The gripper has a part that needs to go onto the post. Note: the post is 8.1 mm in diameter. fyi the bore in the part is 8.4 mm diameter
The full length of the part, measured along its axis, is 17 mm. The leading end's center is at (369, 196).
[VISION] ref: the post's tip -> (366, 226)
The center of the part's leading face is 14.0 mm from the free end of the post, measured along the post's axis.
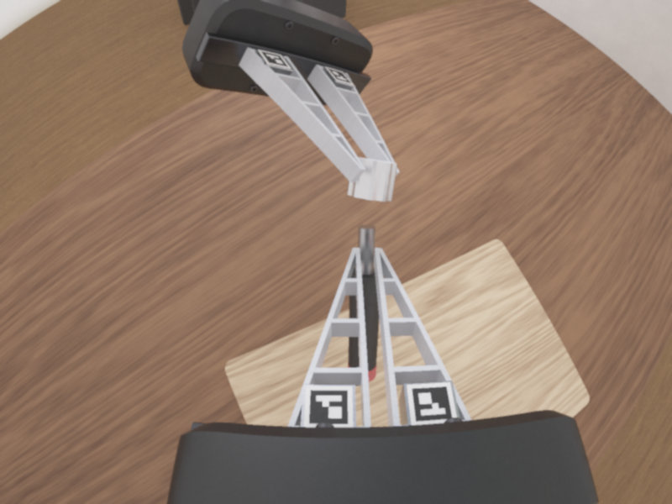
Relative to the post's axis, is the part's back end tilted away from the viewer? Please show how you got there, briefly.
If it were straight, the part would be seen about 80° from end-on
It's seen about 82° from end-on
Its back end leans 82 - 80 = 2° away from the viewer, so its leading end points toward the viewer
Final answer: Yes
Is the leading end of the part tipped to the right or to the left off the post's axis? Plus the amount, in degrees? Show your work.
Leading end at (369, 196)
10 mm back along its center line: (372, 175)
If it were straight, that would be at (369, 175)
The difference has a component of 2.6 px to the right
At about 2.19 px/mm, that's 2.6 / 2.19 = 1.2 mm
Its back end leans asin(1.2 / 10) = 7° that way, so its leading end points to the left
Final answer: Left, 7 degrees
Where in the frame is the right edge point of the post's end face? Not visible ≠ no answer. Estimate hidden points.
(375, 226)
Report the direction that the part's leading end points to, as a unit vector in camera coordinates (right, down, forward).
[-0.12, 0.94, 0.31]
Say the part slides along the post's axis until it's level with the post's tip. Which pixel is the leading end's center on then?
(368, 225)
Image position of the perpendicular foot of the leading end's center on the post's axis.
(367, 197)
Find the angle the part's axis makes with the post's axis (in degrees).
7 degrees
